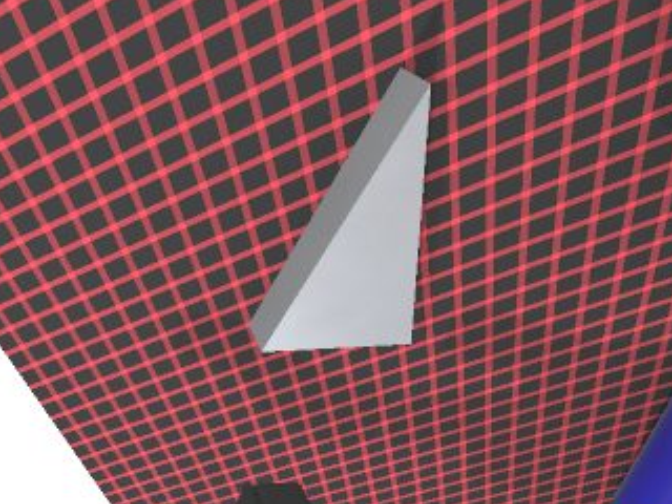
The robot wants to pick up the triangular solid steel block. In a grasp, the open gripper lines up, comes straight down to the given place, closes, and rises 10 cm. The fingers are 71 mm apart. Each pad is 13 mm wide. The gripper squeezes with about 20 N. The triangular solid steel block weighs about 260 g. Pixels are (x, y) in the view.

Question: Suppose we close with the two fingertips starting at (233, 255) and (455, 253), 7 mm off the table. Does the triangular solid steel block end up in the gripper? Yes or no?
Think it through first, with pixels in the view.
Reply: Way in: clear.
The fingers overlap it by 9 mm from their tips.
Width at the pads: 35 mm
Once gripped, the pads press on it about 15° from head-on.
Weight: about 260 g
Center of mass: (350, 264), 3 mm horizontally from the middle of where it's gripped
The pads can hold that.
Answer: Yes
